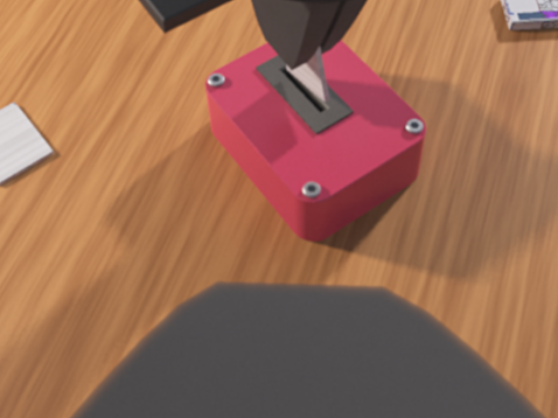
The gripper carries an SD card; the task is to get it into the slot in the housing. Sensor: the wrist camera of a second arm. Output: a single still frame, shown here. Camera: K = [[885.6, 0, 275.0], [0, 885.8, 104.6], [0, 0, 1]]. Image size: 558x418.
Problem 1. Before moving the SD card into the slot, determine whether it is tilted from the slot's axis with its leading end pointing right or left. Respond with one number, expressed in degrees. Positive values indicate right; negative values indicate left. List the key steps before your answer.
Leading end at (307, 84)
10 mm back along its center line: (303, 64)
If it were straight, that would be at (307, 66)
The difference has a component of 4.0 px left
At about 2.81 px/mm, that's 4.0 / 2.81 = 1.4 mm
Its tail end leans asin(1.4 / 10) = 8° that way, so its leading end points right
So: 8
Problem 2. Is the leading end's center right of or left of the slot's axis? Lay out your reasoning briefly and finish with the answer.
Leading end at (307, 84), slot at (303, 88)
Gap along the axis ≈ 5.1 mm
Pushed straight in, it lands at (307, 93)
Its miss has a component of 4.4 px right
Scale that way ≈ 2.7 px/mm
Offset = 4.4 / 2.7 = 1.6 mm
So: Right
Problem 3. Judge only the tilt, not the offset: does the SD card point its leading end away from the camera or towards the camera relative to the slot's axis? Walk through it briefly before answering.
If it were straight, the SD card would be seen about 40° from end-on
It's seen about 48° from end-on
Its tail end leans 48 - 40 = 8° away from the camera, so its leading end points towards the camera
So: Towards
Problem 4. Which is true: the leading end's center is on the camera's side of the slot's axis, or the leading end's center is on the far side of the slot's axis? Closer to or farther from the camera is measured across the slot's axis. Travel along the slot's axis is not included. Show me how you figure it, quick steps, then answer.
Leading end at (307, 84), slot at (303, 88)
Gap along the axis ≈ 5.1 mm
Pushed straight in, it lands at (307, 93)
Its miss has a component of 4.7 px towards the camera
Scale that way ≈ 2.09 px/mm
Offset = 4.7 / 2.09 = 2.2 mm
So: Camera's side
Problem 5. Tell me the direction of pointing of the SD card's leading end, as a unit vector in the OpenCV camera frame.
[0.17, 0.71, 0.68]
